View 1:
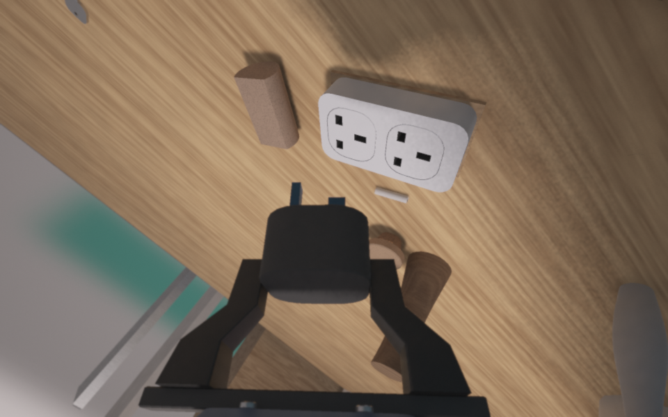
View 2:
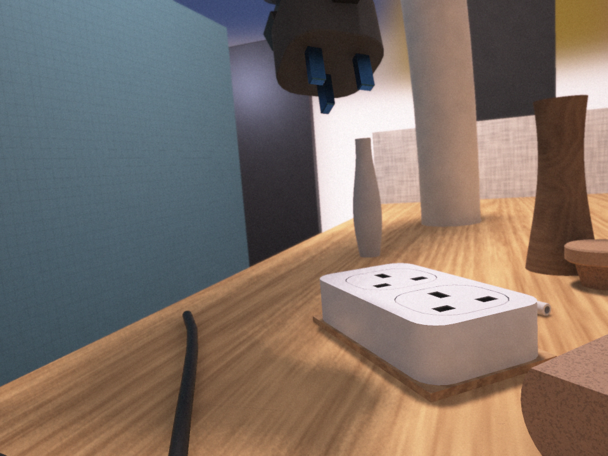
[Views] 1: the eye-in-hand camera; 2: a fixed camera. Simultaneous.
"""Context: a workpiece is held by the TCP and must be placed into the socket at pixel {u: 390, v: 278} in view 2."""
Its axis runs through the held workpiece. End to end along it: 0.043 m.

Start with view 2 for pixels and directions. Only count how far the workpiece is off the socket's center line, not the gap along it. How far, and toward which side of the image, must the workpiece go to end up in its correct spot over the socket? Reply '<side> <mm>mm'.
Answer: right 21mm
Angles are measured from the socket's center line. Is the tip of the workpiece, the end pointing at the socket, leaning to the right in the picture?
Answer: Yes
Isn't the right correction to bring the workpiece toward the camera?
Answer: No
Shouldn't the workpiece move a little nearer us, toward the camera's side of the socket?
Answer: No
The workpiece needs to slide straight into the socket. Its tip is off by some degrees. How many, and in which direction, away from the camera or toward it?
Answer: 27 degrees, toward the camera.
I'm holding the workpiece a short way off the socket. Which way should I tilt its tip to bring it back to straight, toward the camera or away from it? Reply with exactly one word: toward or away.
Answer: away
